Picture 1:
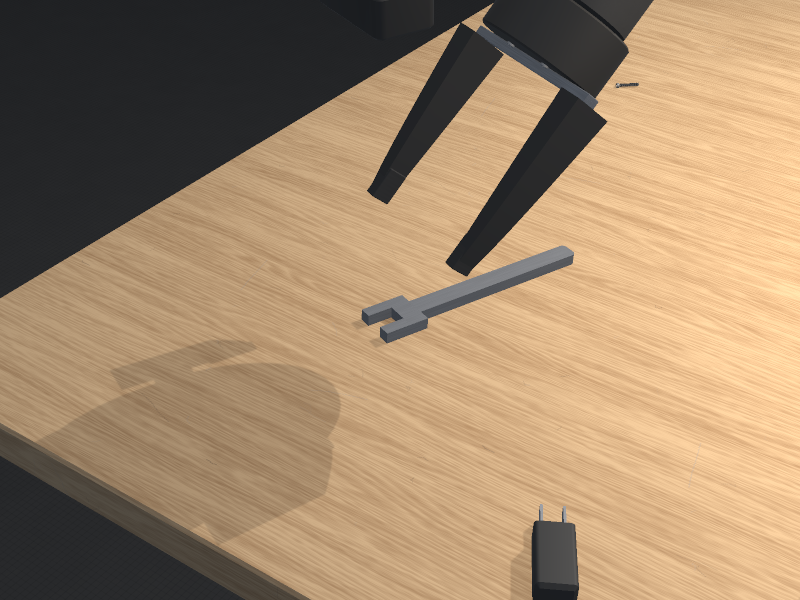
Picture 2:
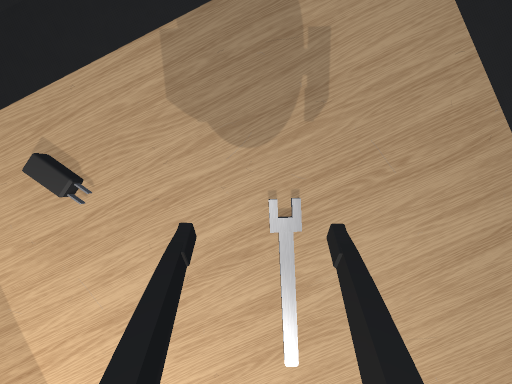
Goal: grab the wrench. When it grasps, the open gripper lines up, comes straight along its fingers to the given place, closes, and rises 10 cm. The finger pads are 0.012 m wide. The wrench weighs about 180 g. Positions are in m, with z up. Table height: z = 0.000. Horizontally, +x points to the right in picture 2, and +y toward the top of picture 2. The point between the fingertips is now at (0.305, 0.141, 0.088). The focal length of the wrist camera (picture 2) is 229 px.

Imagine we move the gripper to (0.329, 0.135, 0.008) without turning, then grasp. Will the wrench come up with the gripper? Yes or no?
Yes

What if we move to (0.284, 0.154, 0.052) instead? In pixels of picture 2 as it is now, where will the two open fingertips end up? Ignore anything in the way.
(181, 204) and (287, 204)

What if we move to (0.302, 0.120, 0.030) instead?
(209, 238) and (304, 239)
